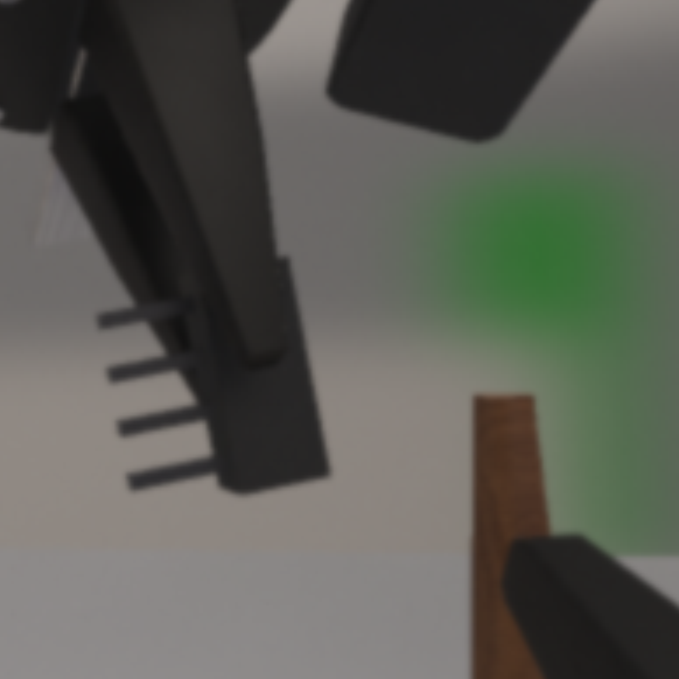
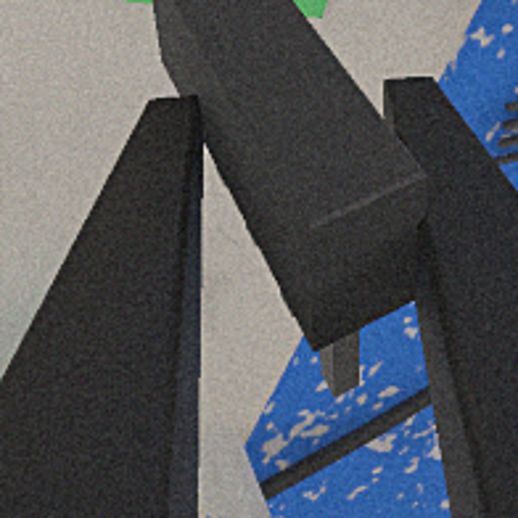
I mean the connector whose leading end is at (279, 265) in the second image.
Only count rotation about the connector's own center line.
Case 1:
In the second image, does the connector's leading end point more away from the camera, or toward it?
Away
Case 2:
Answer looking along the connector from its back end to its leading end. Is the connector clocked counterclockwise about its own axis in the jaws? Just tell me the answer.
Yes
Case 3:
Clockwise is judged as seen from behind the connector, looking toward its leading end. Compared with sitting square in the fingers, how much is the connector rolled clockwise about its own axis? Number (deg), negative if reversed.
-23
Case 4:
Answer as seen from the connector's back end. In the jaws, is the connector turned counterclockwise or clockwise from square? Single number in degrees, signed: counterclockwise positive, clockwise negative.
23
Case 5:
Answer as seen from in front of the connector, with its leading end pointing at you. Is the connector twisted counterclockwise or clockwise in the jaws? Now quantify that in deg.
Clockwise, 23°
